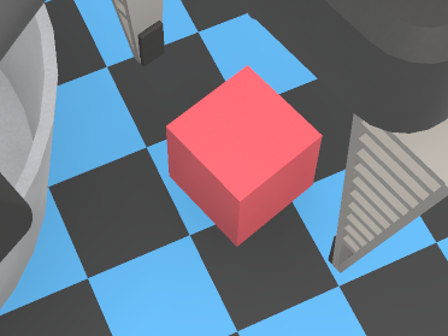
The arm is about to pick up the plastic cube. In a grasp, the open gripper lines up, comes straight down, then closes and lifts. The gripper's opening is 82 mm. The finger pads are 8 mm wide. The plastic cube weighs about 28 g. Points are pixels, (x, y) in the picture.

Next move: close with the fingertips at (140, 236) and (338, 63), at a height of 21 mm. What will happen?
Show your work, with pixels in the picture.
Way in: clear.
The fingers overlap it by 10 mm from their tips.
Width at the pads: 31 mm
Once gripped, the pads press on it head-on.
Weight: about 28 g
Center of mass: (242, 156), 0 mm horizontally from the middle of where it's gripped
The pads can hold that.
Answer: It's held firmly, and lifts cleanly.
